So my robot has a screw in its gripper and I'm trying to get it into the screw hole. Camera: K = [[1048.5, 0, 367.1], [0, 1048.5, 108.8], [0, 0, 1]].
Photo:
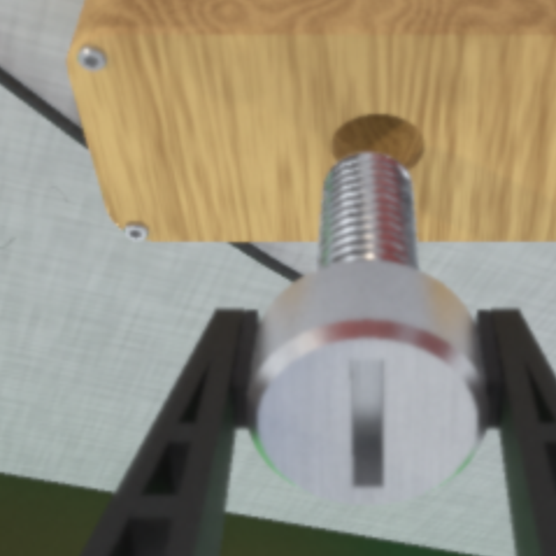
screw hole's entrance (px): (377, 146)
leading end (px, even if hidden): (367, 189)
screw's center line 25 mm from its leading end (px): (367, 274)
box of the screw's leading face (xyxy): [325, 152, 409, 224]
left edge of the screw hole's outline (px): (331, 147)
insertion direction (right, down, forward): [0.00, -0.70, 0.71]
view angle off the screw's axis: 31 degrees
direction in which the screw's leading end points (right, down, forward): [0.00, -0.45, 0.89]
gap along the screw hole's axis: 13.0 mm
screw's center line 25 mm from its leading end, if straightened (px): (367, 311)
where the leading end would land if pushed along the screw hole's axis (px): (367, 134)
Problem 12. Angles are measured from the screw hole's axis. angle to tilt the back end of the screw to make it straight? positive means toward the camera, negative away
-18°
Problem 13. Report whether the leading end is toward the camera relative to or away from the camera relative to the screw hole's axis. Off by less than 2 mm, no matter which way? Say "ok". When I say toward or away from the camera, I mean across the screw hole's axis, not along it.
toward
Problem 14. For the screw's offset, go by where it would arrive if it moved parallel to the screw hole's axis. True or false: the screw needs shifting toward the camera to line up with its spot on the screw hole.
False
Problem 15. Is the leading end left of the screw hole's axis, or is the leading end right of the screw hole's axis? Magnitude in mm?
left, 1.8 mm
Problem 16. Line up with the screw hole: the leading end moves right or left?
right
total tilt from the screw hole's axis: 18 degrees
